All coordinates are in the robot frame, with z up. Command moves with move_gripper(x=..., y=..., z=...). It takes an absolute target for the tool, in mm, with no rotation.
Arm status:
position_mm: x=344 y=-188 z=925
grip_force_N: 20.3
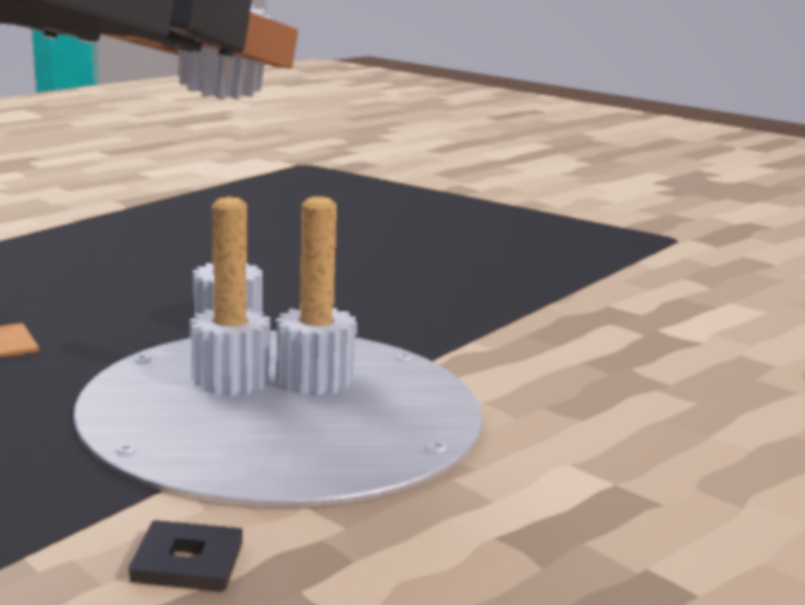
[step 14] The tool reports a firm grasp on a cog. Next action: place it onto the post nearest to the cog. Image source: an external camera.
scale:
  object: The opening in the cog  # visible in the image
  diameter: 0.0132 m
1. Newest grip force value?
20.3 N
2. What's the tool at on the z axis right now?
925
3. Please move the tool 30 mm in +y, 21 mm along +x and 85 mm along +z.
move_gripper(x=365, y=-158, z=1010)
